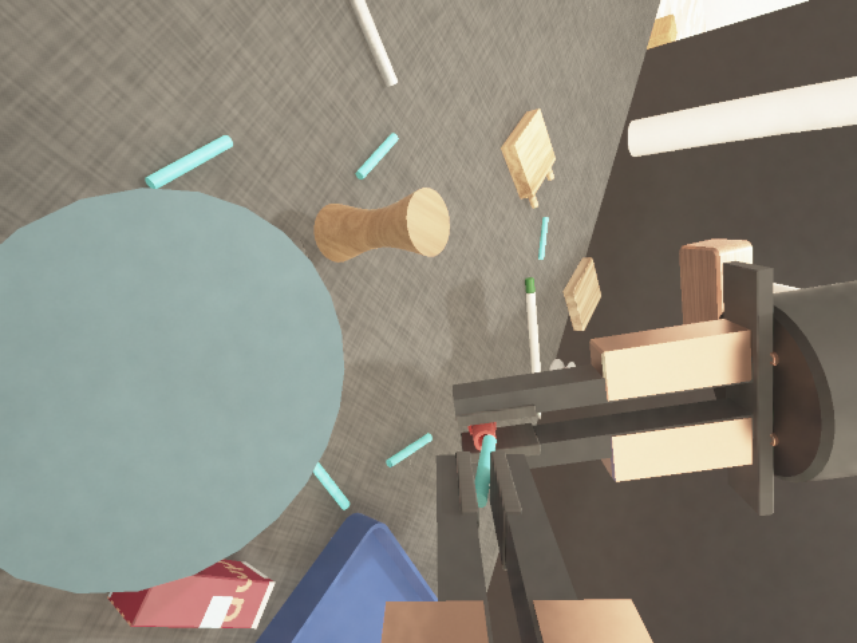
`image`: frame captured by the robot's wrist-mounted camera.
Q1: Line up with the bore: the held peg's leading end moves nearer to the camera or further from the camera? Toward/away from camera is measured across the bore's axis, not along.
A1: further
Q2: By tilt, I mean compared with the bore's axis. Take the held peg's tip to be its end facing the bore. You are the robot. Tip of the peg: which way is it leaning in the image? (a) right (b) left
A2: a
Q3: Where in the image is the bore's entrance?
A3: [485, 441]
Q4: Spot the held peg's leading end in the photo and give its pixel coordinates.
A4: [489, 440]
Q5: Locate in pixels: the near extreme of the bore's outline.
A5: [483, 434]
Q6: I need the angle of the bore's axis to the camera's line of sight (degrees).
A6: 29
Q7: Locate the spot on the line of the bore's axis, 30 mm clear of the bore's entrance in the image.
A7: [495, 484]
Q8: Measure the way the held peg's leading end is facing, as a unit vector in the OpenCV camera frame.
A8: [0.21, -0.25, 0.95]
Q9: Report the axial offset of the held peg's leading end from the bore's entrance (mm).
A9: 3.2
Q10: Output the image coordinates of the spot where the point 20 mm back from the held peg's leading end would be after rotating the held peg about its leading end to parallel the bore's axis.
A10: [496, 468]
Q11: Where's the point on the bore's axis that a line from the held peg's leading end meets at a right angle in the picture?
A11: [486, 445]
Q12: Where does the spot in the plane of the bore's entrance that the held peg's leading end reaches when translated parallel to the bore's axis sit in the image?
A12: [488, 436]
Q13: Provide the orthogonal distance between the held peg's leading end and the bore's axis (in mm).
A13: 2.3
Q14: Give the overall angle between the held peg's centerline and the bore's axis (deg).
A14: 11
